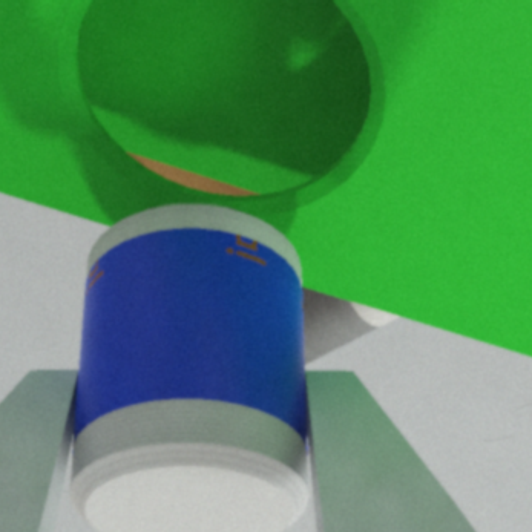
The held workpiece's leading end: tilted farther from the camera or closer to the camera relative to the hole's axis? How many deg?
closer, 7 deg
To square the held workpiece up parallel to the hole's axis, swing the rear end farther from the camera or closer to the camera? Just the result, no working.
closer
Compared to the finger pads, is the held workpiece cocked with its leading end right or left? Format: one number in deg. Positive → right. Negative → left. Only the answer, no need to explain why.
0
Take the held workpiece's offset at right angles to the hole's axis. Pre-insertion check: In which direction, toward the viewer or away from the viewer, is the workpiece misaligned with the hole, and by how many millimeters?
Away from the viewer, 22.0 mm
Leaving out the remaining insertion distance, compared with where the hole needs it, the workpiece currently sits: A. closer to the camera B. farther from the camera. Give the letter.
B
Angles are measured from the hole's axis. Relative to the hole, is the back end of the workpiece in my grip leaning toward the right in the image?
Yes
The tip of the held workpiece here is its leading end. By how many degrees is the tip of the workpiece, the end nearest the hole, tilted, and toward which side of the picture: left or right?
10° to the left
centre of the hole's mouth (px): (220, 91)
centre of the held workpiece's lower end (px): (194, 262)
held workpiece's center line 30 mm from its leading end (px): (190, 451)
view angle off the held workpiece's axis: 53 deg
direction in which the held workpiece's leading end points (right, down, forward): [-0.01, -0.87, 0.50]
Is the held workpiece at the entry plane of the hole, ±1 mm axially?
no
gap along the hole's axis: 9.7 mm
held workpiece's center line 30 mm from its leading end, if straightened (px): (152, 429)
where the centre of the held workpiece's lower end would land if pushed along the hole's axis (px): (206, 216)
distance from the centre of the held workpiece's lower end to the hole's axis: 22.1 mm
